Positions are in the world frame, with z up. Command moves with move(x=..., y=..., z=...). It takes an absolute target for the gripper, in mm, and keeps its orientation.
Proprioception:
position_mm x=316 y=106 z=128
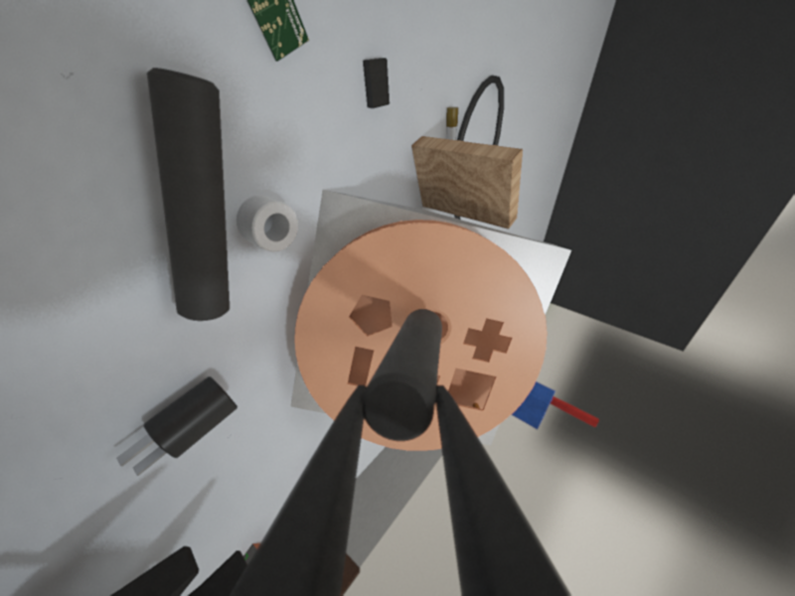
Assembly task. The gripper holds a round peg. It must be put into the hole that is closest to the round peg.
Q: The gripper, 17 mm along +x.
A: move(x=333, y=106, z=128)
